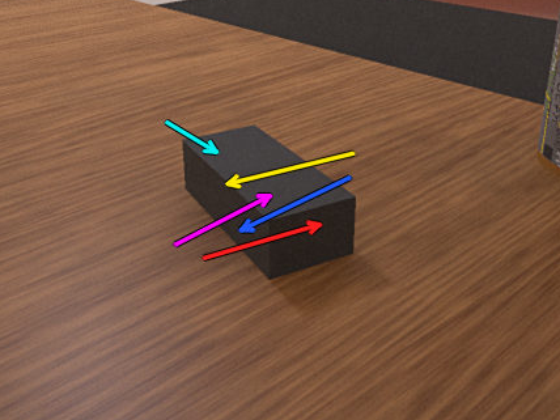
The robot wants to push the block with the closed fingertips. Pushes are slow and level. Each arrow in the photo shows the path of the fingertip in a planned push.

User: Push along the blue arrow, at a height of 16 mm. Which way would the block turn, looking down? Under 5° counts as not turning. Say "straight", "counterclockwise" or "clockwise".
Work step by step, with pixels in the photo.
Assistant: The push goes from (349, 177) to (241, 230).
In the photo, it goes mostly left.
The center of mass is at (260, 192). Projected to the push's height, it's at (260, 184).
The push's line passes below the center of mass.
Pushing left, below the center of mass, turns it clockwise.
Answer: clockwise
